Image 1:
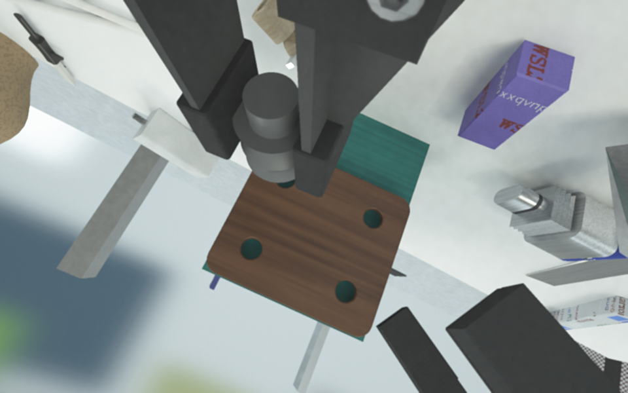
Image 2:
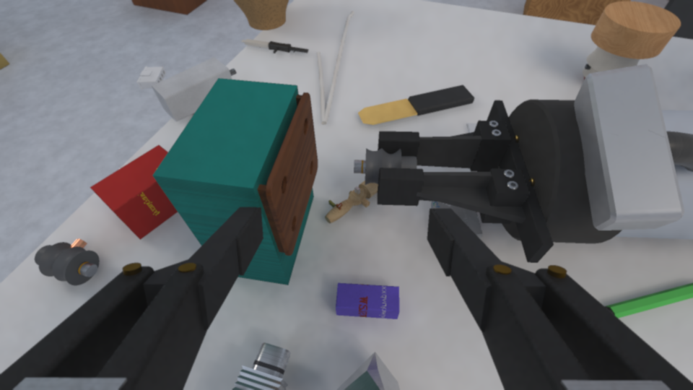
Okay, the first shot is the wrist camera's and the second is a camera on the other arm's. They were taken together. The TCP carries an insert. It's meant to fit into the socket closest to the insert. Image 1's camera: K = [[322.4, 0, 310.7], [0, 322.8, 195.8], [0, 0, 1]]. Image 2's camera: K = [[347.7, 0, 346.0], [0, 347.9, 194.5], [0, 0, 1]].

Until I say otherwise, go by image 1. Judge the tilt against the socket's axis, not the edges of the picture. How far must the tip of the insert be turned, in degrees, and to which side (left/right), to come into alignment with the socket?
6 degrees, left
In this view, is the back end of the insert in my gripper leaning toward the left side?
Yes
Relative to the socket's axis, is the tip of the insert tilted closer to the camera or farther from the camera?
Closer
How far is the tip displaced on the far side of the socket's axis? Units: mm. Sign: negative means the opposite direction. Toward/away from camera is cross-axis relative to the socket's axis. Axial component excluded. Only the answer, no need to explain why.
-3.1
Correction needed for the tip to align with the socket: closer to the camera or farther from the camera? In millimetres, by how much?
3.1 mm farther
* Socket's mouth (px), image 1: (285, 178)
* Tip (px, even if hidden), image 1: (281, 160)
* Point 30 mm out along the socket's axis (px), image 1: (290, 149)
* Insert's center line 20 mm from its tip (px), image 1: (276, 131)
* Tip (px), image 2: (354, 166)
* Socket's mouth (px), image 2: (311, 167)
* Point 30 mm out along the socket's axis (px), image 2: (359, 173)
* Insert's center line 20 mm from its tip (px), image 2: (386, 167)
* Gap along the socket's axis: 26.7 mm
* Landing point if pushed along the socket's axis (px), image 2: (311, 161)
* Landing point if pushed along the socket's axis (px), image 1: (278, 184)
